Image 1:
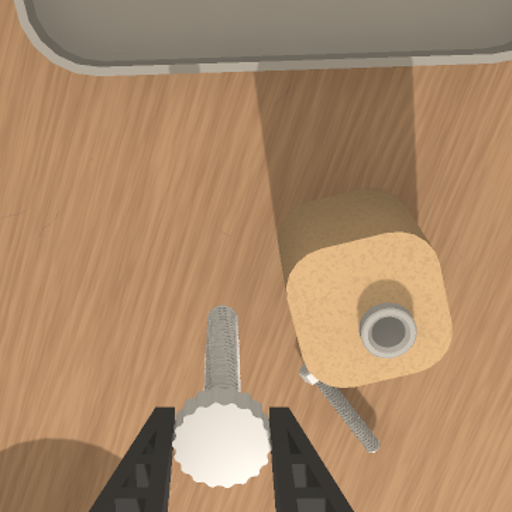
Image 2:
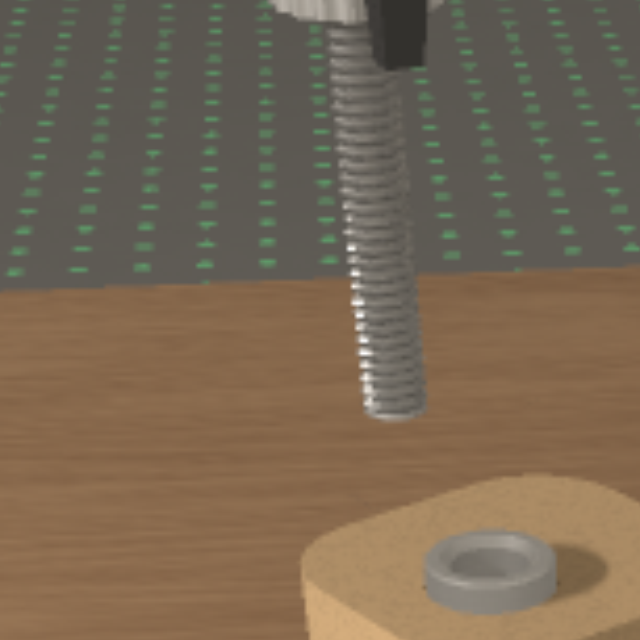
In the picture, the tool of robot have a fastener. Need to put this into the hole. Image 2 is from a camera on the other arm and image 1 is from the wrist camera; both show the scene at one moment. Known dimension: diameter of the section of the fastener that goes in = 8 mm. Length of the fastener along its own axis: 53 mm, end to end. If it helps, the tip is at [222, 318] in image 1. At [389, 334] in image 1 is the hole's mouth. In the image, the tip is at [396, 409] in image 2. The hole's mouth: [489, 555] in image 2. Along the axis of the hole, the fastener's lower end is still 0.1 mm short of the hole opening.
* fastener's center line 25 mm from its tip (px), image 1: [222, 370]
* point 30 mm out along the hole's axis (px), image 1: [415, 399]
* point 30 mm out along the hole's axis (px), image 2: [469, 285]
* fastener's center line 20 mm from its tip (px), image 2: [380, 245]
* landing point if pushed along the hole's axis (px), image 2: [396, 410]
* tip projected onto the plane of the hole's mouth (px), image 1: [222, 318]
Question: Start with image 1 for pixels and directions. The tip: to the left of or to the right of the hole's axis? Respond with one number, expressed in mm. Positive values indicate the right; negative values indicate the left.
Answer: -40.9
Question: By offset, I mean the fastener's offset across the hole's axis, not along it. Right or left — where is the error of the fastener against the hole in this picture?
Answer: Left
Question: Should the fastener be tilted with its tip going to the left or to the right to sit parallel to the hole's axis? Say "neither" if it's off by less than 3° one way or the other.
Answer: neither
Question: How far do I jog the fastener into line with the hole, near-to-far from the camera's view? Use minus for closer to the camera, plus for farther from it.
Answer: +13.4 mm
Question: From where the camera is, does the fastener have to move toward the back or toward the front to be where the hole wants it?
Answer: back
